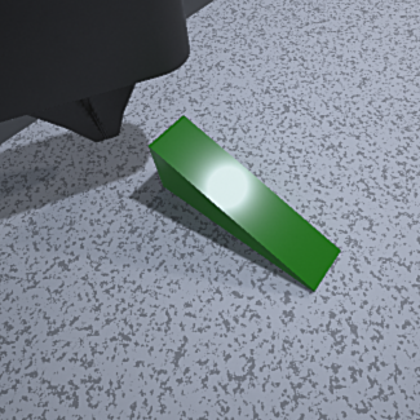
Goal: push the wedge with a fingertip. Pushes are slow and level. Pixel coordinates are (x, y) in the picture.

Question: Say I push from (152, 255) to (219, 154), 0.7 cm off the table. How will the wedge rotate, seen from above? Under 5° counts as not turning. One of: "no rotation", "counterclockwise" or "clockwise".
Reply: clockwise
